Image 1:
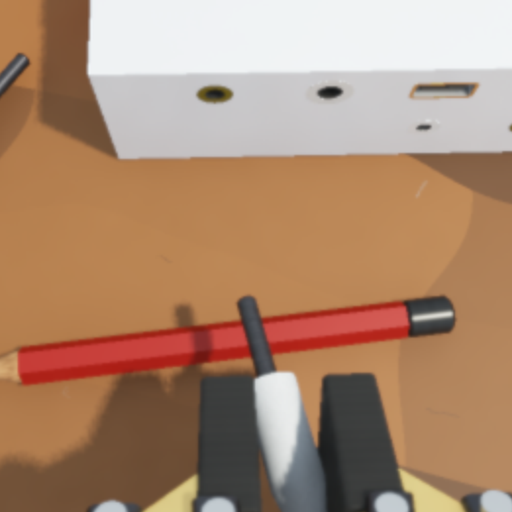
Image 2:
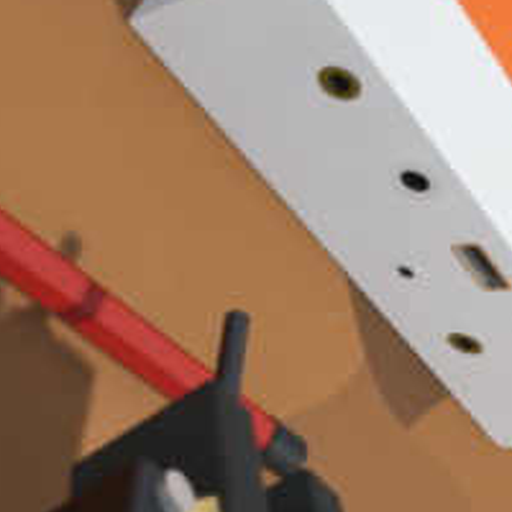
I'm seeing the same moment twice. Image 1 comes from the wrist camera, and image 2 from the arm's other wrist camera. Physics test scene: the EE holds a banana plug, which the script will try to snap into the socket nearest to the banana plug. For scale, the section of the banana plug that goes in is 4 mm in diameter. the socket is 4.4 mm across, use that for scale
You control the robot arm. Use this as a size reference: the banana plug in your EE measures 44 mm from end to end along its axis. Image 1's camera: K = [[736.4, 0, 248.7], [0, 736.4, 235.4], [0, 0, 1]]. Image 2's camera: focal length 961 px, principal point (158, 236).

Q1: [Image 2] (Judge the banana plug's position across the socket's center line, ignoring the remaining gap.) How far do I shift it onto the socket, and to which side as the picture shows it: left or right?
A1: 3.7 mm to the left

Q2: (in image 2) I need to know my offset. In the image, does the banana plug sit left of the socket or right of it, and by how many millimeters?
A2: Right of it, 3.7 mm

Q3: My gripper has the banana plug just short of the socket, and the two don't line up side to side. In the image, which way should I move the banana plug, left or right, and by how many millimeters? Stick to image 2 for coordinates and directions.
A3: Left, 3.7 mm

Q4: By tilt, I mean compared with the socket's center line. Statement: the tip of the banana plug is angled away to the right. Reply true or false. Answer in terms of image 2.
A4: false

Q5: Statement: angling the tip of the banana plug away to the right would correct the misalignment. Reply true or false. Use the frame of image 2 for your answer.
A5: true

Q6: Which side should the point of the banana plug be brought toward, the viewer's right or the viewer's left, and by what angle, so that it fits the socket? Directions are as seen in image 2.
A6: The viewer's right, 18°

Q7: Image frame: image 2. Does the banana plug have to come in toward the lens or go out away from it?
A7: in
